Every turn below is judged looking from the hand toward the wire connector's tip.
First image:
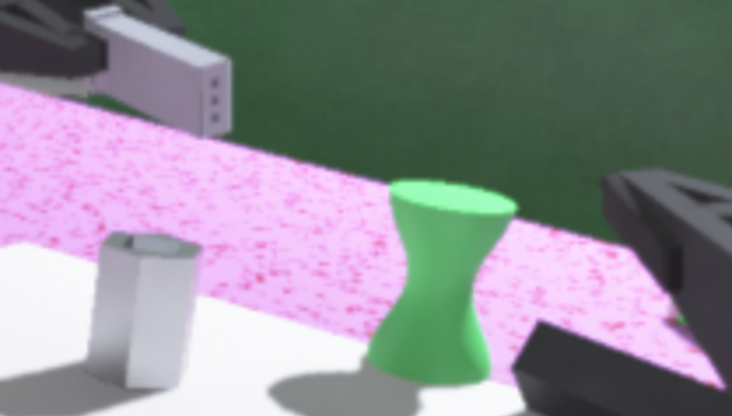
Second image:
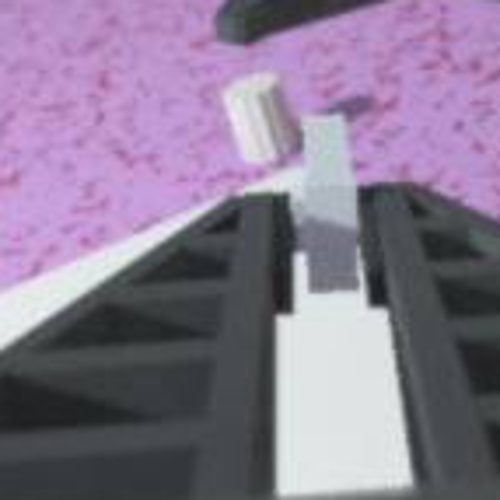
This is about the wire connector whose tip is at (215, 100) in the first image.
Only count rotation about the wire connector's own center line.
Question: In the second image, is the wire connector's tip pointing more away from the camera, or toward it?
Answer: Away
